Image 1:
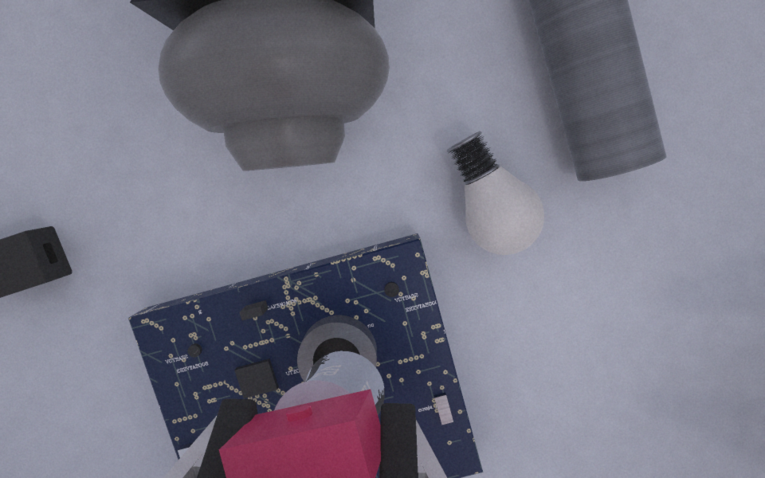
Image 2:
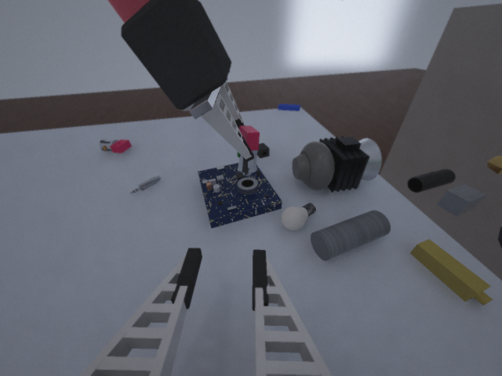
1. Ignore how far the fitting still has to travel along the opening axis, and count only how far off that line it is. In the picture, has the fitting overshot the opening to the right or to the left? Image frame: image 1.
It has overshot to the right.

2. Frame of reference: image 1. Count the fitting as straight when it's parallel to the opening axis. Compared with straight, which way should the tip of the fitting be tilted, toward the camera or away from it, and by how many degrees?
Toward the camera, 4.3°

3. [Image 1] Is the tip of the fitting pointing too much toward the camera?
No

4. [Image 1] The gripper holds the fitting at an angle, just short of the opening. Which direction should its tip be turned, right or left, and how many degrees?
Left, 8.9 degrees
